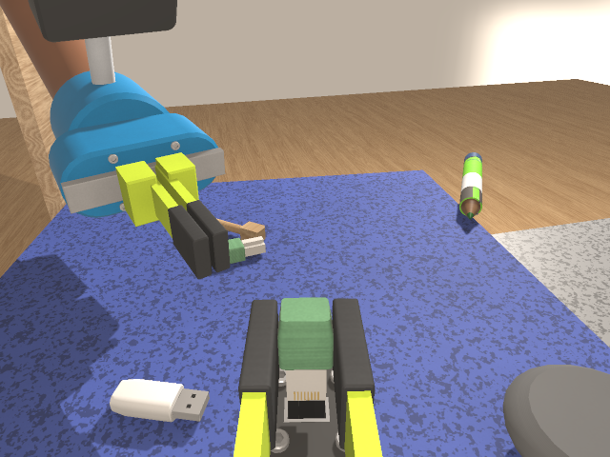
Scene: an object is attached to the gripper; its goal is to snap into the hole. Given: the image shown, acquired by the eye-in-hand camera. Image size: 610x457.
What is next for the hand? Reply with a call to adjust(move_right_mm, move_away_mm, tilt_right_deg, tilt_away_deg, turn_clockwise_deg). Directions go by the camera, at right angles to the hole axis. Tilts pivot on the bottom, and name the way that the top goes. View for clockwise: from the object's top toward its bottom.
adjust(0.0, 0.0, 0, 0, 0)
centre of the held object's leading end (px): [306, 392]
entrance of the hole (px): [306, 409]
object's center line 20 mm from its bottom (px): [305, 342]
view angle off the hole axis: 39°
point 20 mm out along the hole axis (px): [305, 362]
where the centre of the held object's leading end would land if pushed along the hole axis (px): [306, 409]
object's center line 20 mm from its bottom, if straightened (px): [305, 342]
